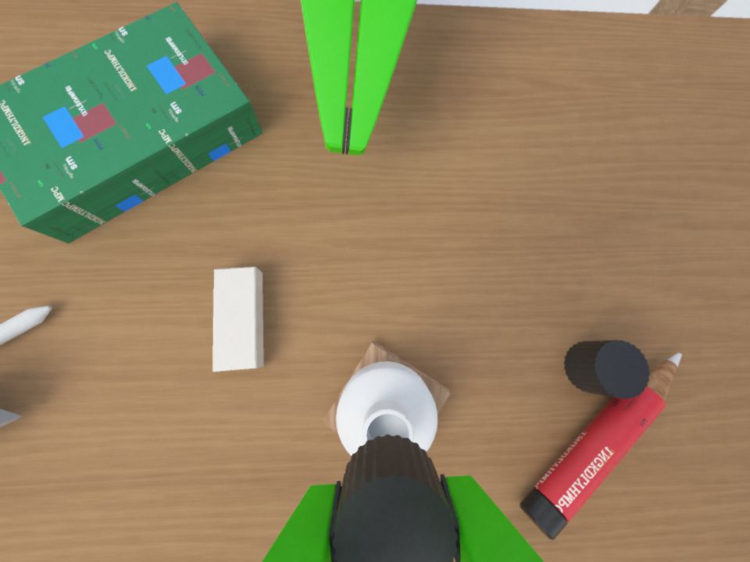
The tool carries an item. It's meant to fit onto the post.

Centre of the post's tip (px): (387, 435)
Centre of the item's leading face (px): (390, 483)
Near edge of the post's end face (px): (386, 410)
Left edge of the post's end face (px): (362, 437)
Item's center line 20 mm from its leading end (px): (394, 528)
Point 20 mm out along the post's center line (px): (389, 458)
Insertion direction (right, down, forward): [0.01, 0.08, 1.00]
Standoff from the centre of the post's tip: 35.7 mm
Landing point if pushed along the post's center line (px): (387, 435)

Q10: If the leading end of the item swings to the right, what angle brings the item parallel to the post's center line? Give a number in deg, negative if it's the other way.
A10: 1

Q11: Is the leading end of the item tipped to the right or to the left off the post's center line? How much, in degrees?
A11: Left, 1 degree
